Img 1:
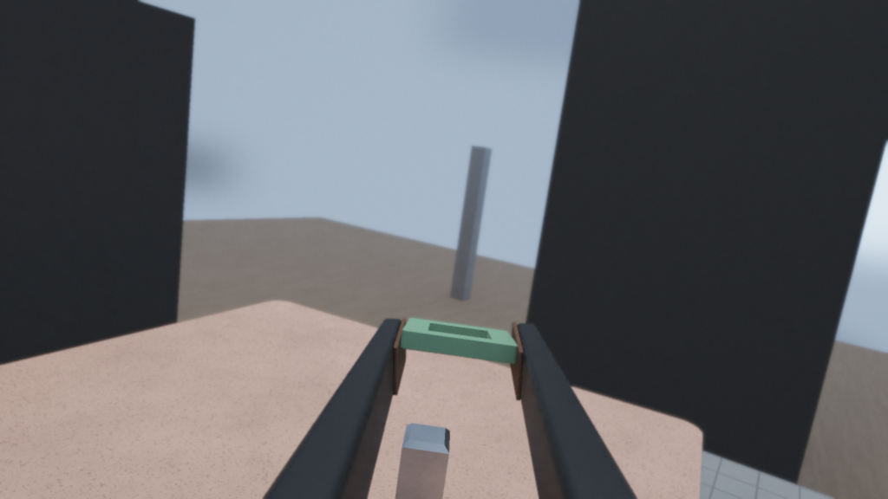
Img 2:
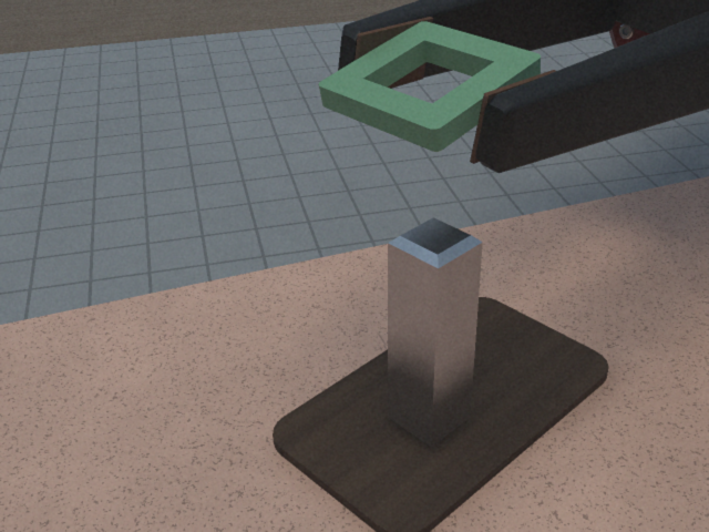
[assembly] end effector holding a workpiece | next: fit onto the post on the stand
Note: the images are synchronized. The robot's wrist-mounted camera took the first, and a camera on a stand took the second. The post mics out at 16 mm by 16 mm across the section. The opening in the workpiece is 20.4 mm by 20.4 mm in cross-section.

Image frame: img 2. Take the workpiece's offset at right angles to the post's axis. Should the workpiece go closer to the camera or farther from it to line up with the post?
Closer
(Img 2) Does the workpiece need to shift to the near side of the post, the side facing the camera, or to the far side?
near
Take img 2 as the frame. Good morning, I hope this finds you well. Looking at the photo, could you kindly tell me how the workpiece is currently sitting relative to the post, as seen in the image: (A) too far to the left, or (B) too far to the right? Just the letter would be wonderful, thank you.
A
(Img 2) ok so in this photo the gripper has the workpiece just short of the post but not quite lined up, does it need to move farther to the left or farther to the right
farther to the right
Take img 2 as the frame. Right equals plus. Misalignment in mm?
-2.2 mm
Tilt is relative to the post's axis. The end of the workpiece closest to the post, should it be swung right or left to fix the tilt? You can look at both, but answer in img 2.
It should be swung left.
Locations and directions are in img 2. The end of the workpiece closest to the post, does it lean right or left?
It leans right.
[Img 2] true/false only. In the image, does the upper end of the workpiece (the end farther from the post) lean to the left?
true
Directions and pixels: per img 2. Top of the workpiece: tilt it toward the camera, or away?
Away
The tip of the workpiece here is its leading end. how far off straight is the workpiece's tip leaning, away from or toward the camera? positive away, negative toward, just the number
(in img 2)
+8°
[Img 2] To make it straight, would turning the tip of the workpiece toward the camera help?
Yes
